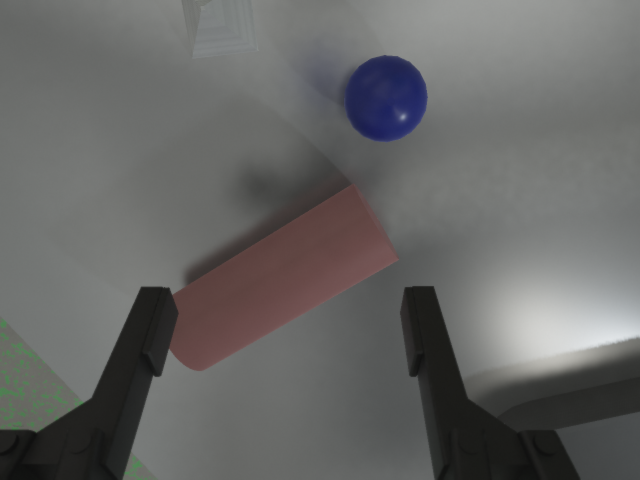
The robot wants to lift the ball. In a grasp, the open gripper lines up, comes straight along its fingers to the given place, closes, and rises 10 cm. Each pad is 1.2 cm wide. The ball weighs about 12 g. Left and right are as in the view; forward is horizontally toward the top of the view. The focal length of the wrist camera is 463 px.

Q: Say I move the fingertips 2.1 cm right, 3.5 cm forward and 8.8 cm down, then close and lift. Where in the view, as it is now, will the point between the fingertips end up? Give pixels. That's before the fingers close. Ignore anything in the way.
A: (350, 134)

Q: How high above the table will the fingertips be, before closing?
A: 0.8 cm

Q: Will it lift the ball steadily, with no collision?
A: No.
